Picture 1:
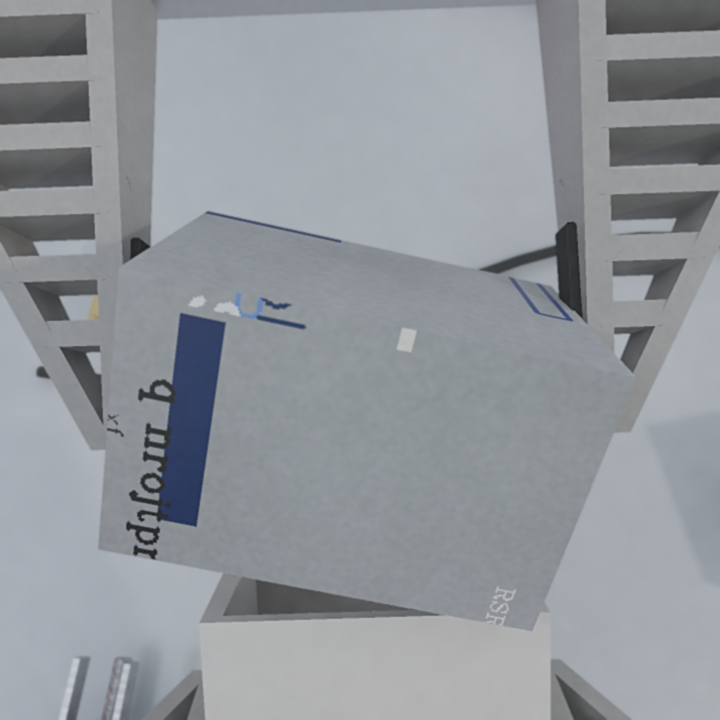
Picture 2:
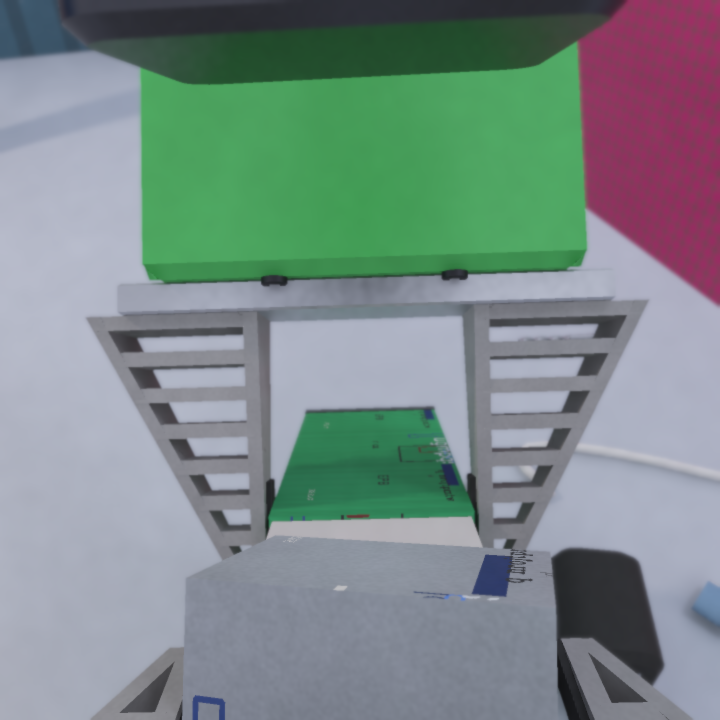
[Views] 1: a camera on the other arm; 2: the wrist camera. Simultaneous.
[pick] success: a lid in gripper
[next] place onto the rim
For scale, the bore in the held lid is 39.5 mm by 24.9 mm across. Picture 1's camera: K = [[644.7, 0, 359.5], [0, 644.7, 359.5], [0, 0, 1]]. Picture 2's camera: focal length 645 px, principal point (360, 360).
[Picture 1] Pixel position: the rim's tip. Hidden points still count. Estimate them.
(372, 570)
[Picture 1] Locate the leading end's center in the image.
(329, 507)
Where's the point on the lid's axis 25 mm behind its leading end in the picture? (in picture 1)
(375, 311)
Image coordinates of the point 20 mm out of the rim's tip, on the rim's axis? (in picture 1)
(367, 413)
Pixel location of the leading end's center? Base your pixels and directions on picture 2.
(405, 637)
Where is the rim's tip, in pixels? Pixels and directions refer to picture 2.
(373, 621)
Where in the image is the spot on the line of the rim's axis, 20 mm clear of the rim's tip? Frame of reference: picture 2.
(375, 705)
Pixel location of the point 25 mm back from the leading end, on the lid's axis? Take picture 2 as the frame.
(364, 709)
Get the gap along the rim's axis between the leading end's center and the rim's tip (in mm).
9.4 mm
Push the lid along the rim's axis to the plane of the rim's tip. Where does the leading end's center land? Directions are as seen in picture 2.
(402, 603)
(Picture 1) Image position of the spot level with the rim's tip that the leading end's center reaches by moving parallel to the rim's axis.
(332, 582)
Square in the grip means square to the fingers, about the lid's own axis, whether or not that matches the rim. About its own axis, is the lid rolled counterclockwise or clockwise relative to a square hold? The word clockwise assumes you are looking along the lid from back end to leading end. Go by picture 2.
clockwise
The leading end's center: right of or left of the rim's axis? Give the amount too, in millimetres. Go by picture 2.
right, 5.0 mm
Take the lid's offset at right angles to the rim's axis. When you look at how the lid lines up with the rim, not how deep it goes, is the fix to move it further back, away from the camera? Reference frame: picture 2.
Yes
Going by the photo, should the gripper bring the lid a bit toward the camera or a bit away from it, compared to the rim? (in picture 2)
A bit away from the camera, 3.0 mm.
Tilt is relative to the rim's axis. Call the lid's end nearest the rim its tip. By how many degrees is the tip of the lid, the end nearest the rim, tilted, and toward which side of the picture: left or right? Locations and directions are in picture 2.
14° to the right
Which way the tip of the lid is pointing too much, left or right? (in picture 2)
It points too much to the right.
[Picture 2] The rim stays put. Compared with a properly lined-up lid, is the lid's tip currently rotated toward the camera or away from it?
The tip is rotated 16° away from the camera.
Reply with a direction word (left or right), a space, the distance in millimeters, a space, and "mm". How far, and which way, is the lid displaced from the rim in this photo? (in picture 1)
left 5.0 mm
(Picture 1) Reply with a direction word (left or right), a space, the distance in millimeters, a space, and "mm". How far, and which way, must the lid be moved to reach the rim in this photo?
right 5.0 mm
